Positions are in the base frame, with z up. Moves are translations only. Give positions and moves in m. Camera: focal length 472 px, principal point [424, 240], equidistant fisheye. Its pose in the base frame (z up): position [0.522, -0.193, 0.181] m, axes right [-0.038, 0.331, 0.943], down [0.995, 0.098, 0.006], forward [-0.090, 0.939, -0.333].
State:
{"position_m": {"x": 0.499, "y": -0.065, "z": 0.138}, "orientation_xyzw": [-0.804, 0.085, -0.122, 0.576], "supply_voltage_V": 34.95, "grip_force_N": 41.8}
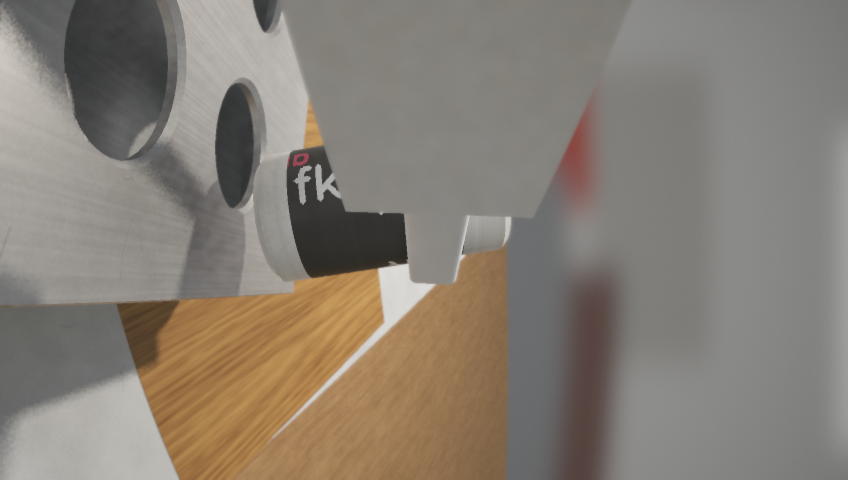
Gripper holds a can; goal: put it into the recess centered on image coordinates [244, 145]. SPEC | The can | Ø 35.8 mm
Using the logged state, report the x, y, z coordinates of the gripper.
{"x": 0.499, "y": -0.065, "z": 0.138}
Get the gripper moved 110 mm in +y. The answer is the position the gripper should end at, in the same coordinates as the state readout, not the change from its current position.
{"x": 0.499, "y": 0.045, "z": 0.138}
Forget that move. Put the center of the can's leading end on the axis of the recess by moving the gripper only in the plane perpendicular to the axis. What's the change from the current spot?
{"x": -0.024, "y": 0.007, "z": -0.002}
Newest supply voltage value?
34.95 V
